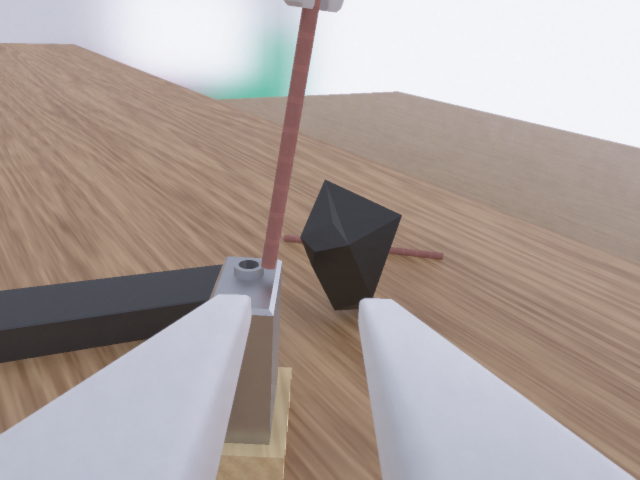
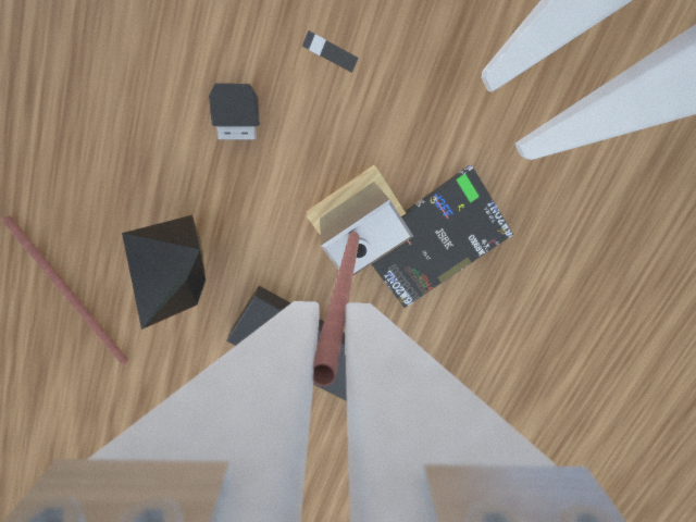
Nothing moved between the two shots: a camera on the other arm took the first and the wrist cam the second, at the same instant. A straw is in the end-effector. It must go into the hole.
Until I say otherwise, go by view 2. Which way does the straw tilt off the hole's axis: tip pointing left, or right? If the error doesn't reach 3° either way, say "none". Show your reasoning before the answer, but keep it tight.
Tip at [354, 237]
50 mm back along its center line: [345, 274]
If it were straight, that would be at [367, 281]
The difference has a component of 19.0 px left
At about 3.11 px/mm, that's 19.0 / 3.11 = 6.1 mm
Its tail end leans asin(6.1 / 50) = 7° that way, so its tip points right
=> right

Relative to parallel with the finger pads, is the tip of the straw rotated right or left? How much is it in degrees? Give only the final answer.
5° right

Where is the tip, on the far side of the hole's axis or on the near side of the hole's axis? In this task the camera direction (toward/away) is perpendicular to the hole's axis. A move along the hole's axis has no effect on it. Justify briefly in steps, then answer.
View 2: tip at [354, 237], hole at [359, 250]
View 1: tip at [268, 266], hole at [248, 264]
Let g be the gap along the axis, d the offset away from view 2's camera, and s the offset to the right in view 2
s ≈ -0.4 mm
In view 2 it looks -6.3 mm out along the axis: 0.33 g + 0.94 d = -6.3
In view 1 it looks -0.7 mm out along the axis: 0.89 g + 0.18 d - 0.42 s = -0.7
Solving: g = 0.4 mm, d = -6.8 mm
=> near side

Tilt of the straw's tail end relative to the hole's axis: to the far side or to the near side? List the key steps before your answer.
Tip at [354, 237]
50 mm back along its center line: [345, 274]
If it were straight, that would be at [367, 281]
The difference has a component of 12.8 px to the near side
At about 2.88 px/mm, that's 12.8 / 2.88 = 4.4 mm
Its tail end leans asin(4.4 / 50) = 5° that way, so its tip points to the far side
=> near side
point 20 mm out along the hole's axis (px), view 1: [249, 208]
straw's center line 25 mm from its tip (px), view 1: [280, 194]
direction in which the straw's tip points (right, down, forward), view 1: [-0.19, 0.93, 0.32]
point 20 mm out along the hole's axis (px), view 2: [364, 266]
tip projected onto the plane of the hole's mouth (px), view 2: [353, 237]
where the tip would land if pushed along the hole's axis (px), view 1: [268, 267]

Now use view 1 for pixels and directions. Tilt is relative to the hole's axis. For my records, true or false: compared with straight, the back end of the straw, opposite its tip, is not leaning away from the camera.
False

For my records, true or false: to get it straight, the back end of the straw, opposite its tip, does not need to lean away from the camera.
True

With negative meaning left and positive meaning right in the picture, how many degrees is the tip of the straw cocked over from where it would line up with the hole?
-7°

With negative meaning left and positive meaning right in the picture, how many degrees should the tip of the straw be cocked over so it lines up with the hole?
7°
